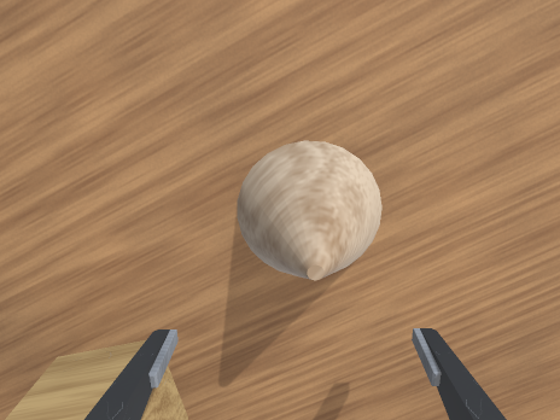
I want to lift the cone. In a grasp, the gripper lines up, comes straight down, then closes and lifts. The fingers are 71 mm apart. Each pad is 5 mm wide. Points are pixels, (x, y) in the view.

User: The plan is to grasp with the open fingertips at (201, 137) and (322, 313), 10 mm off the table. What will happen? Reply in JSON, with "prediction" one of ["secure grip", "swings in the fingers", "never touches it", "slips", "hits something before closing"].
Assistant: {"prediction": "slips"}
